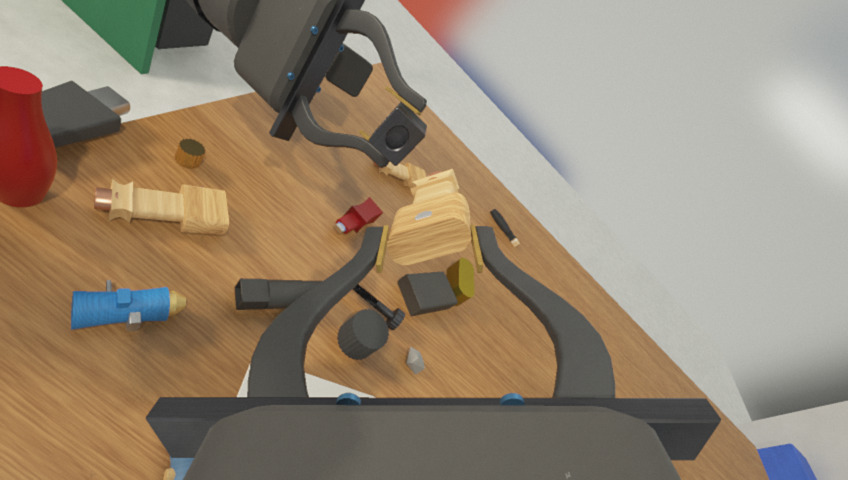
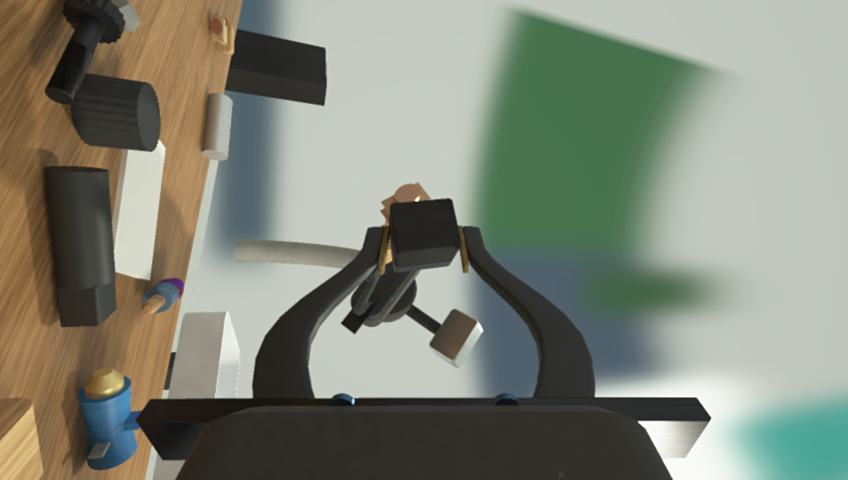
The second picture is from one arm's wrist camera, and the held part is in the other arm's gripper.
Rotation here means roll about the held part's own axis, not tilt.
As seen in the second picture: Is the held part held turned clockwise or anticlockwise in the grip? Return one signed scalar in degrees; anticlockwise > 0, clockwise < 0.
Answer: -19

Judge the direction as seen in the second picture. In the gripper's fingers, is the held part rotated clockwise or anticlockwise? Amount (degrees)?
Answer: clockwise, 19°

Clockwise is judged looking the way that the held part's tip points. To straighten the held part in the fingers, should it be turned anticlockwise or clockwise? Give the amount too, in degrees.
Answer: clockwise, 19°
